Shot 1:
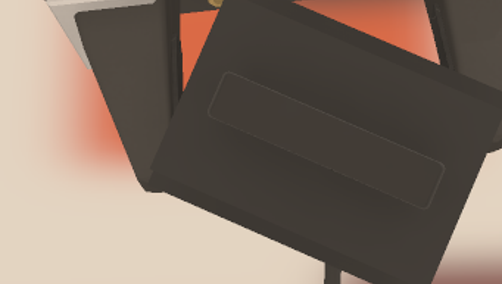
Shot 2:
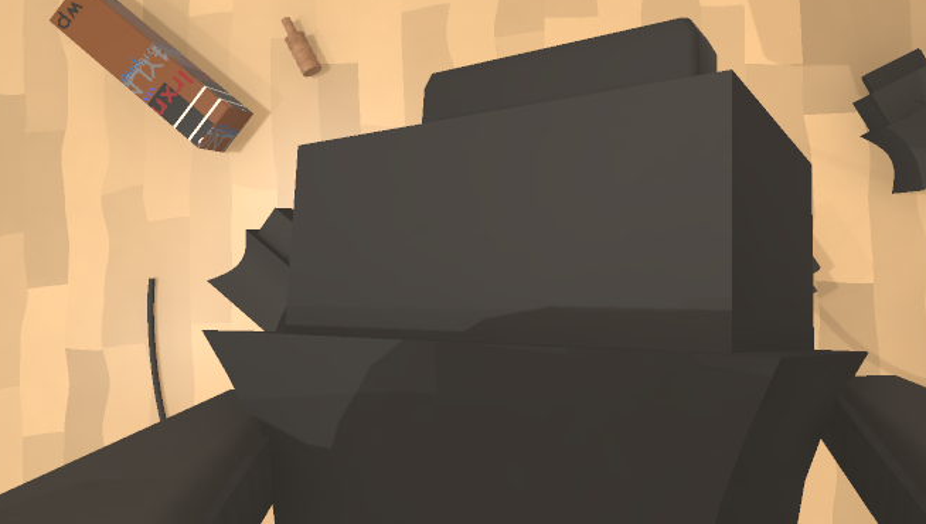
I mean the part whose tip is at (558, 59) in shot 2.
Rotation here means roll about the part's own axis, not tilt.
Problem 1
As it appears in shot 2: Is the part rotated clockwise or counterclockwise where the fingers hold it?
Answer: counterclockwise
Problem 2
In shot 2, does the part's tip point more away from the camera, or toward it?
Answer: away
